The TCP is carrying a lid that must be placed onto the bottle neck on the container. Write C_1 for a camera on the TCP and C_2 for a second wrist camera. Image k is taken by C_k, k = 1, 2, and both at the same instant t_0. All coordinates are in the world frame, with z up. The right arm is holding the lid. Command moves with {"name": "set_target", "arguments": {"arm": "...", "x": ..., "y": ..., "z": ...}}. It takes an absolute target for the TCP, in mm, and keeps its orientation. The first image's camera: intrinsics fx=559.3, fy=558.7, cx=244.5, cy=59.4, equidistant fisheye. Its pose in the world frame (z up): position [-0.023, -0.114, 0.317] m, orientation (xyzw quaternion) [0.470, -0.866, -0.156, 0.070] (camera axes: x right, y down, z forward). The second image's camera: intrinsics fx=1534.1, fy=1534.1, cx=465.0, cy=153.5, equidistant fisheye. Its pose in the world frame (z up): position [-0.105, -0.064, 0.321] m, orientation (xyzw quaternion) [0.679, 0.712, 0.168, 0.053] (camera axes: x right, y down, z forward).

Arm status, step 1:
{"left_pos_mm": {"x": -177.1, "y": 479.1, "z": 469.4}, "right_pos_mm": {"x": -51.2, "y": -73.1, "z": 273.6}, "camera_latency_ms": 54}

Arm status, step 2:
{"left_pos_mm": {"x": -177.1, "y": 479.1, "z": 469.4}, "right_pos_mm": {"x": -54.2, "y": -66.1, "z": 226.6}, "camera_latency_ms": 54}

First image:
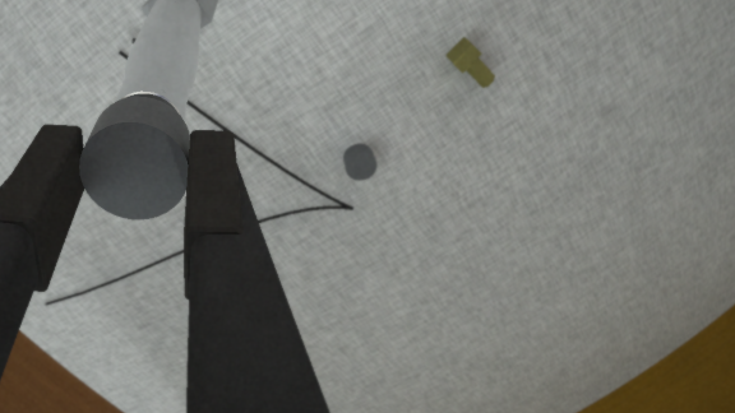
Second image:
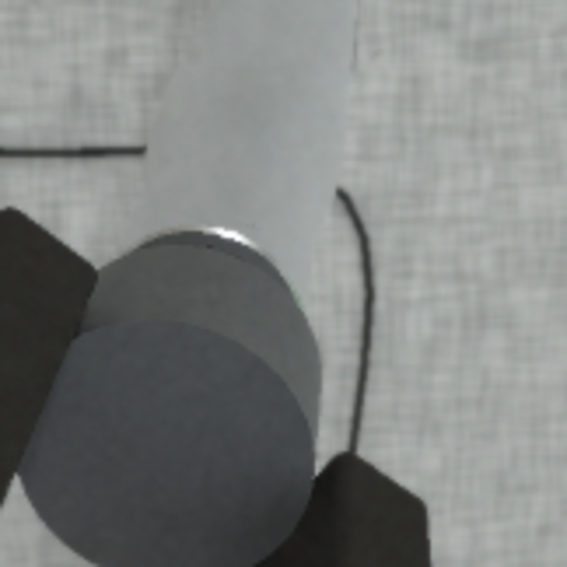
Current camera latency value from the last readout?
54 ms
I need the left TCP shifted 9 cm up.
{"name": "set_target", "arguments": {"arm": "left", "x": -177.1, "y": 479.1, "z": 559.4}}
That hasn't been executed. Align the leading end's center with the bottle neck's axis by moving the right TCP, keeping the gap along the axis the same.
{"name": "set_target", "arguments": {"arm": "right", "x": -54.3, "y": -66.0, "z": 226.6}}
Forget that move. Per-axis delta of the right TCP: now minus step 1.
{"x": -3.0, "y": 7.0, "z": -47.0}
